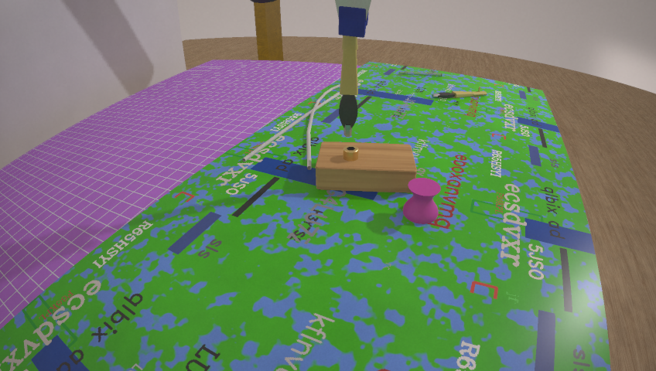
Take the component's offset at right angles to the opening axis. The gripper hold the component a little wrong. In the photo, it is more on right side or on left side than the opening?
Left side

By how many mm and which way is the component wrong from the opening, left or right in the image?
2 mm left

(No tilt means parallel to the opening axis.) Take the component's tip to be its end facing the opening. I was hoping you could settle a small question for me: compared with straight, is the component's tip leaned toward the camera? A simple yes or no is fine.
No

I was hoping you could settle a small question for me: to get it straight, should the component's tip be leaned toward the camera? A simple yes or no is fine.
Yes
